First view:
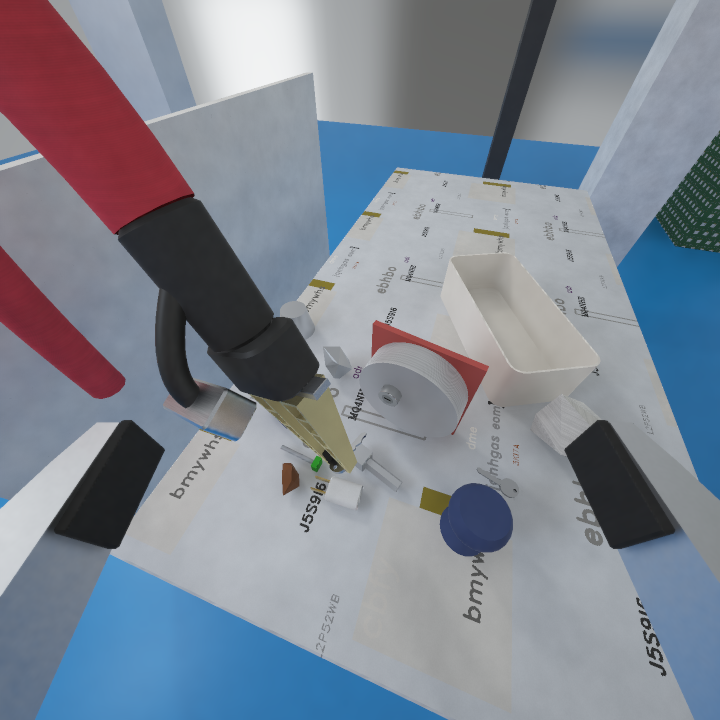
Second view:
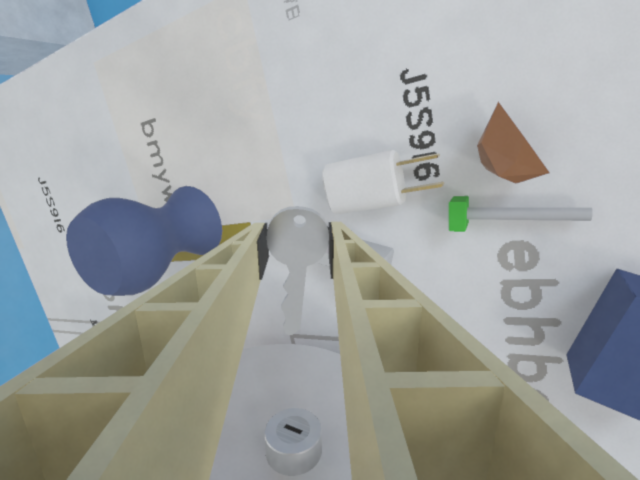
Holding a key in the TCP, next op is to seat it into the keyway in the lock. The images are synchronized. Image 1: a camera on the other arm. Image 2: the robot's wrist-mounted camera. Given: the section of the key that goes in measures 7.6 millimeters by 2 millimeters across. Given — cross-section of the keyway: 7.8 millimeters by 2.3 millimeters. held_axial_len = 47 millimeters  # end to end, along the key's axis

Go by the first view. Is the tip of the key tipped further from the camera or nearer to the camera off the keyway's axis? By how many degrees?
2° nearer
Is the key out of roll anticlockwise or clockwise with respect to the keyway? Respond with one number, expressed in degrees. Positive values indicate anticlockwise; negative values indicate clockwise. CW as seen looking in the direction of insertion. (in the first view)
27
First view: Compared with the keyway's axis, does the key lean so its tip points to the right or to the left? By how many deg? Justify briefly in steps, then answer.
Tip at (365, 433)
30 mm back along its center line: (345, 456)
If it were straight, that would be at (348, 458)
The difference has a component of 4.0 px to the left
At about 1.09 px/mm, that's 4.0 / 1.09 = 3.7 mm
Its tail end leans asin(3.7 / 30) = 7° that way, so its tip points to the right
Answer: 7° right
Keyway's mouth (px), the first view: (387, 399)
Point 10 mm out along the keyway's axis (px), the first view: (382, 406)
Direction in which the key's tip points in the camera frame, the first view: [0.62, -0.60, 0.51]
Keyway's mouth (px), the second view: (293, 429)
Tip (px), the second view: (289, 333)
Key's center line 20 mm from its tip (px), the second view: (293, 284)
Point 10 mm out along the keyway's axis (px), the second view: (292, 409)
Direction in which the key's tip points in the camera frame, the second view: [-0.11, 0.92, 0.38]
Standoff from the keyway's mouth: 45.0 mm
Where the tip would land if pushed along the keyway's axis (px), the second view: (293, 429)
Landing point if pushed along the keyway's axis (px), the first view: (387, 399)
